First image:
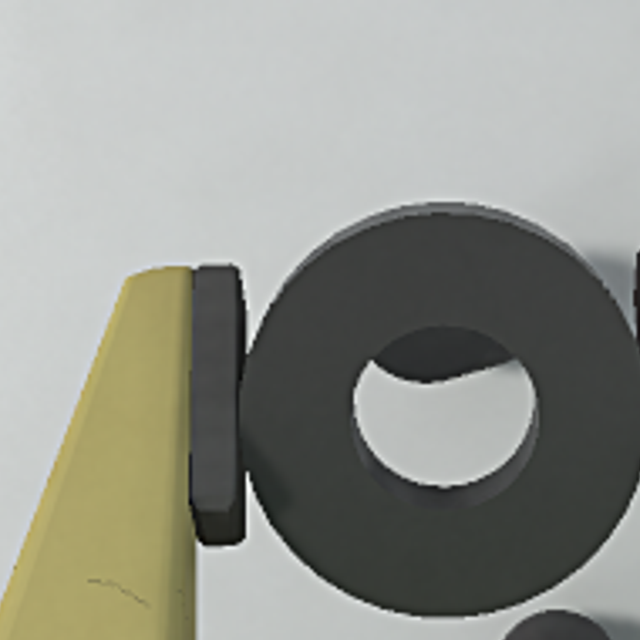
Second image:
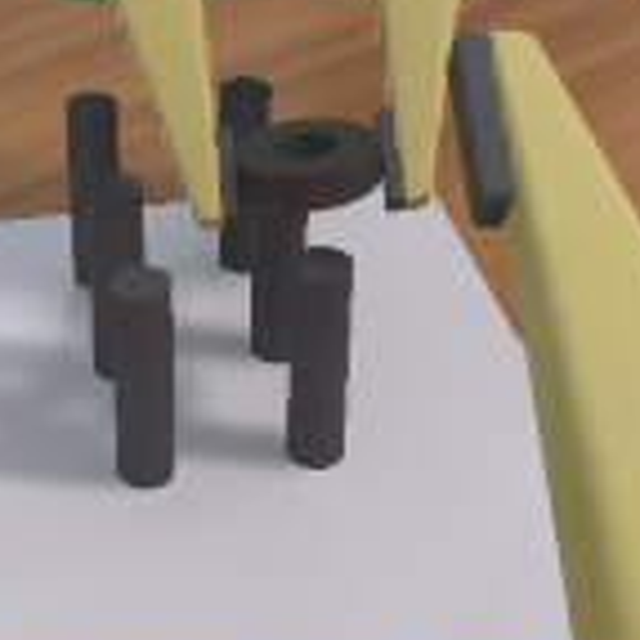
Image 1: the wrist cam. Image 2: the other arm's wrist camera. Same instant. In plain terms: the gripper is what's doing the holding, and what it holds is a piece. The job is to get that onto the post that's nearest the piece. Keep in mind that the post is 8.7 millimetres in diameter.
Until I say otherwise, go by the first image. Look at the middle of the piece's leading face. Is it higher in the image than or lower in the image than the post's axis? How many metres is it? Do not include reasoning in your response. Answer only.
0.005 m lower
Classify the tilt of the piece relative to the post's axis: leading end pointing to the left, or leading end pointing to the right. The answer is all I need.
left
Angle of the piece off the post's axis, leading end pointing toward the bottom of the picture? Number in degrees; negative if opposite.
-8
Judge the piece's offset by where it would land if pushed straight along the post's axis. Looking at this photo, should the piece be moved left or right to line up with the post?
It should be moved left.
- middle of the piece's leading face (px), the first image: (443, 398)
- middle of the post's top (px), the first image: (426, 304)
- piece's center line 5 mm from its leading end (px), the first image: (444, 416)
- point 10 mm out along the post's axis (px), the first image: (404, 304)
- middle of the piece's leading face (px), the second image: (309, 183)
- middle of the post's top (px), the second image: (323, 263)
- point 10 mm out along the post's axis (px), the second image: (325, 202)
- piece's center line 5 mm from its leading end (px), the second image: (306, 150)
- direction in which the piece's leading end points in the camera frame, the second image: [0.13, 0.91, 0.40]
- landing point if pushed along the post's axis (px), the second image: (307, 243)
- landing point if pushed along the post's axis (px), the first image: (463, 391)
